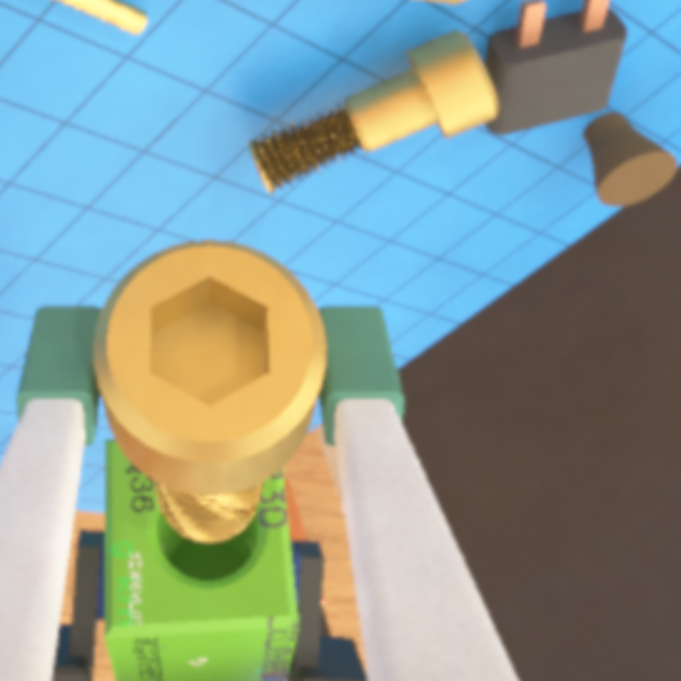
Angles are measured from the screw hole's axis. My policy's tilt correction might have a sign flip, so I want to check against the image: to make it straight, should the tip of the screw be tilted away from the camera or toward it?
The tip should be tilted toward the camera.
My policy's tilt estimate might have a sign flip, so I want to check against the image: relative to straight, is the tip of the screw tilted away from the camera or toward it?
The tip is tilted away from the camera.
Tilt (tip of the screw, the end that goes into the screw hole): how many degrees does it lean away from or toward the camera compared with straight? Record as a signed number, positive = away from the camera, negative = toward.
6°
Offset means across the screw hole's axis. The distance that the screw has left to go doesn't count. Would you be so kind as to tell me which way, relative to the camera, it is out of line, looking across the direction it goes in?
Toward the camera
